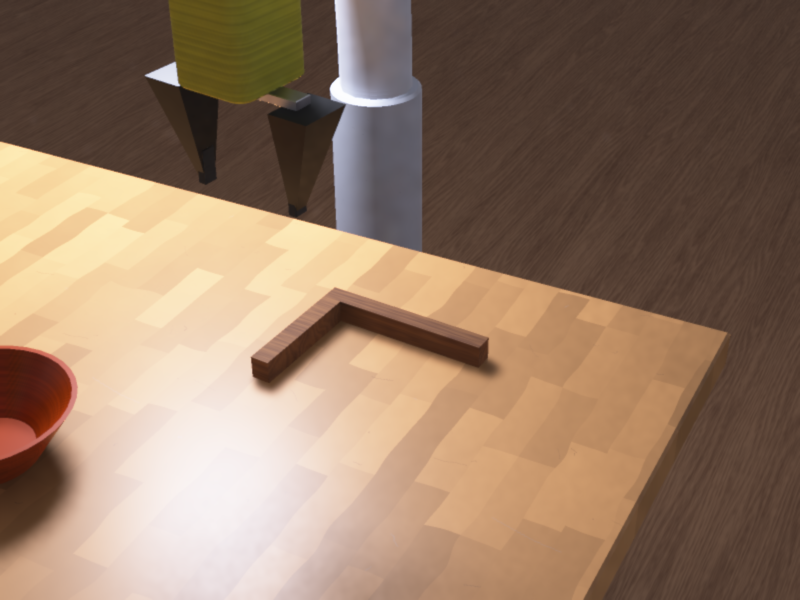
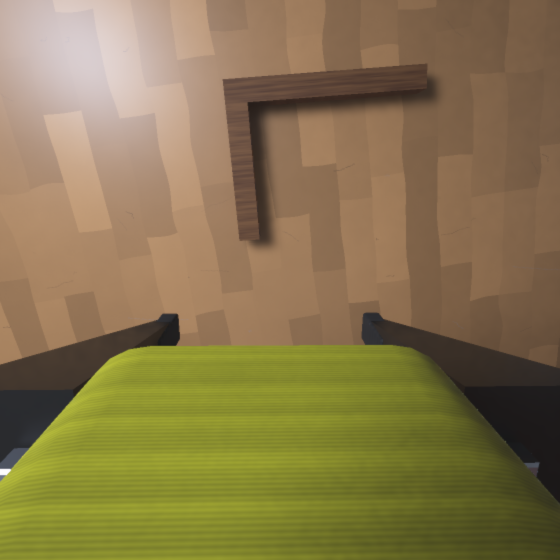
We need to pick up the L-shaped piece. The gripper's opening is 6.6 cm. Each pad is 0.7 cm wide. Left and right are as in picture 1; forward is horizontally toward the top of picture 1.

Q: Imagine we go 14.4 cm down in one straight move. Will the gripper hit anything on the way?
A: No.
